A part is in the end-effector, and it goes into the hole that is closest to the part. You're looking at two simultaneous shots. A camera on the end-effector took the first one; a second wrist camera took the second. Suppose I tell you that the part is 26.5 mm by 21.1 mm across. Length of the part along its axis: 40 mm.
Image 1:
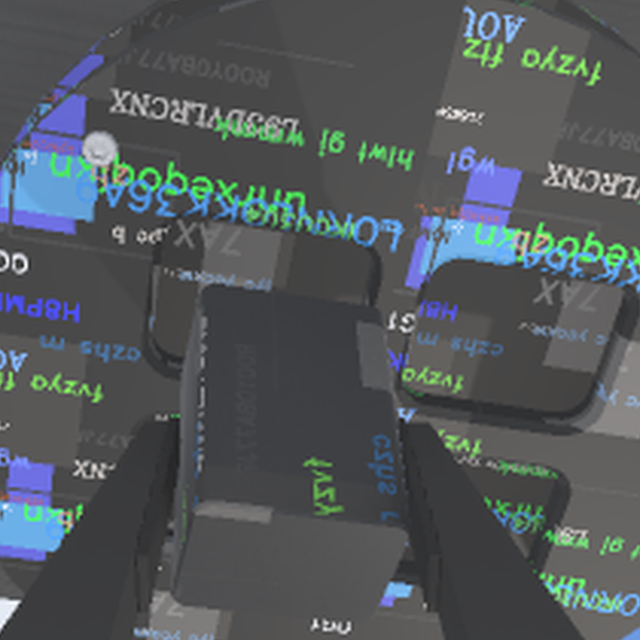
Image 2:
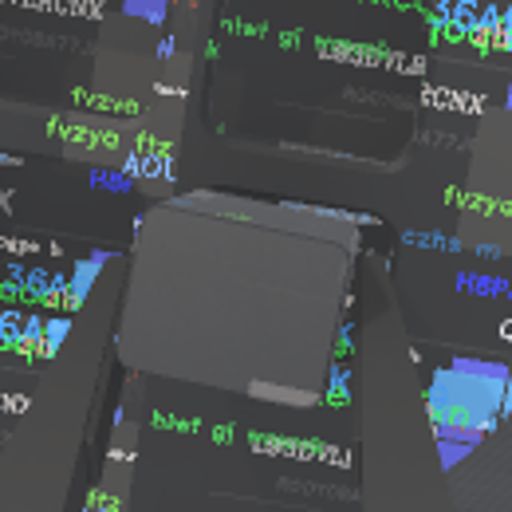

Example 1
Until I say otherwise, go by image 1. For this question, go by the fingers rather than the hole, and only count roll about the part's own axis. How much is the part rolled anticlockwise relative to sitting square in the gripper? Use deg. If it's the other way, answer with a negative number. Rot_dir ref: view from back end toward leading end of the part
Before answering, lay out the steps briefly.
Across its leading end, its midline runs from (192, 335) to (365, 359)
Square in the fingers, that would run from (191, 349) to (368, 346)
So it's rolled about 12° clockwise
Answer: -12
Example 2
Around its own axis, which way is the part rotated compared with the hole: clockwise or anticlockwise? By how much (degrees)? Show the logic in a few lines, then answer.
Across its leading end, its midline runs from (192, 335) to (365, 359)
Matched to the hole, that would run from (192, 337) to (366, 357)
So it's rolled about 2° clockwise
Answer: clockwise, 2°
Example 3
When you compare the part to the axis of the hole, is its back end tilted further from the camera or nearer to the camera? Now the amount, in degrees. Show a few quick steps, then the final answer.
Leading end at (280, 347)
30 mm back along its center line: (286, 507)
If it were straight, that would be at (282, 464)
The difference has a component of 47.8 px further from the camera
At about 6.52 px/mm, that's 47.8 / 6.52 = 7.3 mm
Its back end leans asin(7.3 / 30) = 14° that way, so its leading end points nearer to the camera
Answer: further, 14°
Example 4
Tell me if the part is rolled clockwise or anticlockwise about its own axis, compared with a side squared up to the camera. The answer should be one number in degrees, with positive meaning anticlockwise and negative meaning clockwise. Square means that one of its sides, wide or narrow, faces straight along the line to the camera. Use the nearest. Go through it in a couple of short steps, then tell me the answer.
Across its leading end, its midline runs from (192, 335) to (365, 359)
Square to the camera, that would run from (191, 351) to (368, 344)
So it's rolled about 14° clockwise
Answer: -14
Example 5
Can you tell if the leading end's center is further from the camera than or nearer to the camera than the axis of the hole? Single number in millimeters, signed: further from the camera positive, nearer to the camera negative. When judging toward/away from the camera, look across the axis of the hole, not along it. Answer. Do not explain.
3.5
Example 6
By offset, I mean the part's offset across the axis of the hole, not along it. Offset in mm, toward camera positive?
-3.5 mm
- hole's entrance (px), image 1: (260, 309)
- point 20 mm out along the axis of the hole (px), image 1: (259, 378)
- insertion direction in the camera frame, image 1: [-0.01, -0.54, 0.84]
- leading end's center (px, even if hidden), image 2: (261, 273)
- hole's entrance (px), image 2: (283, 283)
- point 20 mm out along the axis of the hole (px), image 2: (275, 333)
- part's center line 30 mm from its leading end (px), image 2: (240, 297)
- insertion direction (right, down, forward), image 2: [0.01, -0.29, 0.96]
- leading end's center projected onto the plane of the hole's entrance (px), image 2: (264, 261)
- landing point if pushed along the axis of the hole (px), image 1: (279, 330)
